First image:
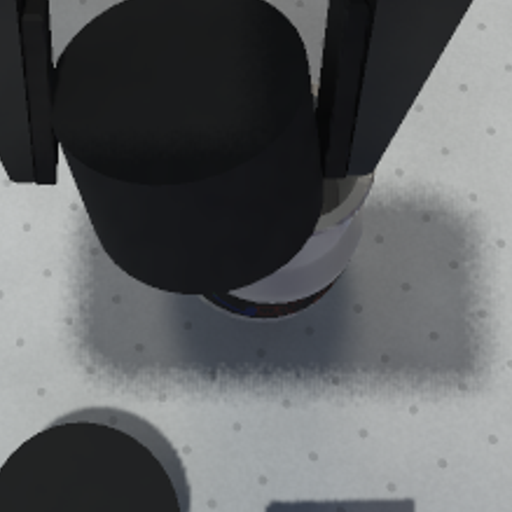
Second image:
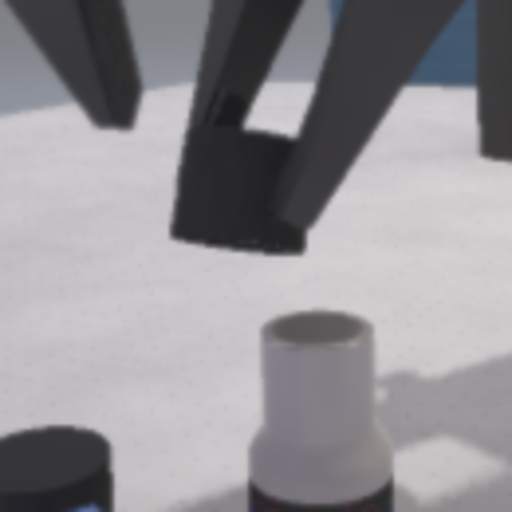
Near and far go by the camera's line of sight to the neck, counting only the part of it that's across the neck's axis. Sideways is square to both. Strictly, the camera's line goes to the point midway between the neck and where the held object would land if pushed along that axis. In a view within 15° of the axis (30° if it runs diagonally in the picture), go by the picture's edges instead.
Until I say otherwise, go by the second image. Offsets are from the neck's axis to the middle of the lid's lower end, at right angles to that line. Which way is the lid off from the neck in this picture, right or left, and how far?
Left, 15.5 mm

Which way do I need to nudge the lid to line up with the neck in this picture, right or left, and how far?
Right, 15.5 mm

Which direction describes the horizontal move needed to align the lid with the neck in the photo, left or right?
Right

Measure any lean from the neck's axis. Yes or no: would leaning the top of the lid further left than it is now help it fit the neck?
yes

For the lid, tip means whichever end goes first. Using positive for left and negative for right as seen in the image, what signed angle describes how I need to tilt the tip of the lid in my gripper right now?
-9°

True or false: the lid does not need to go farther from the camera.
True

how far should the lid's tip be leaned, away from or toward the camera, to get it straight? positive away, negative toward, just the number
+20°
